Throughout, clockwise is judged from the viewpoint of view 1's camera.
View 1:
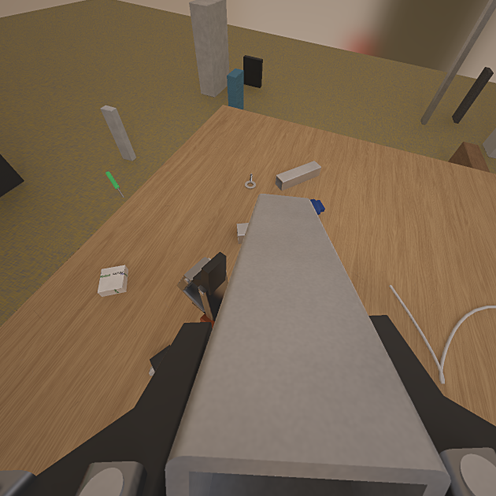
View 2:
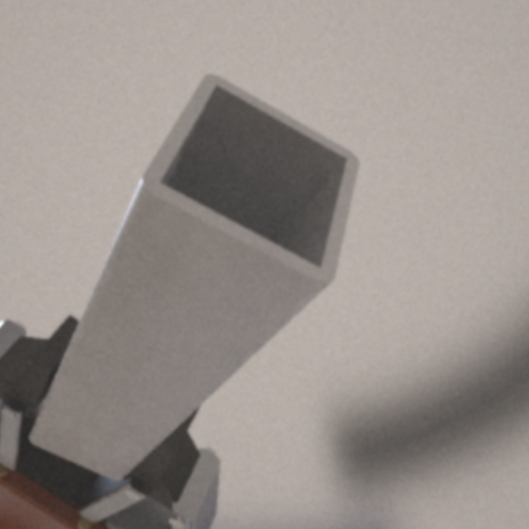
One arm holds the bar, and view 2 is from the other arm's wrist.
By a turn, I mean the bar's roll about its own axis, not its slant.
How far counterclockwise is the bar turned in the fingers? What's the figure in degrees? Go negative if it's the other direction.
-8.3

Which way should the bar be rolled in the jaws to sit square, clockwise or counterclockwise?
counterclockwise
